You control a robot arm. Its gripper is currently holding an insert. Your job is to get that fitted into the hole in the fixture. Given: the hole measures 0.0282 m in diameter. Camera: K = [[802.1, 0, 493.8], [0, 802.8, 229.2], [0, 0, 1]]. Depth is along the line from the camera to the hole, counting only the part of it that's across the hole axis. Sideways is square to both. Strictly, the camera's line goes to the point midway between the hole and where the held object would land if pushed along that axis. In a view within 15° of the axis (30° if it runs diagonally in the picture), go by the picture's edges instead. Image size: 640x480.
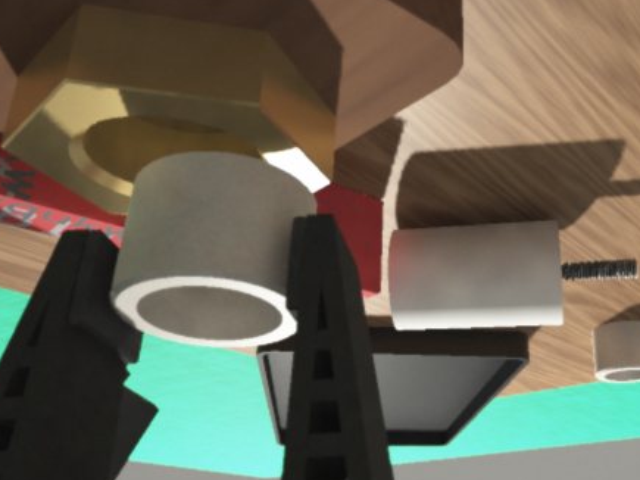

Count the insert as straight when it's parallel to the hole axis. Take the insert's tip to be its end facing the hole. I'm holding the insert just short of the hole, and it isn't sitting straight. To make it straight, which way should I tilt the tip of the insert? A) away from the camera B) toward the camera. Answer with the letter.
B
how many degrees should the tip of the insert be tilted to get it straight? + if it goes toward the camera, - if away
+5°
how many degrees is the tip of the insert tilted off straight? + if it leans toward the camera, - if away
-5°
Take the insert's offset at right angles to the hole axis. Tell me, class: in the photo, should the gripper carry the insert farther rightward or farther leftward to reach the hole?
It should carry it farther leftward.
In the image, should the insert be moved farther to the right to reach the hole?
No
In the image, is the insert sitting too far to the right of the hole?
Yes
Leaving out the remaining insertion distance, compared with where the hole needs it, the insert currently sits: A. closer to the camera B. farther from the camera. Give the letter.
A
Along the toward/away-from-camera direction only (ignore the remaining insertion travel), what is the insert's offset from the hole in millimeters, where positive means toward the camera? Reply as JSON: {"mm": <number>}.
{"mm": 6}
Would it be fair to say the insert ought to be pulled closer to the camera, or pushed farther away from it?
pushed
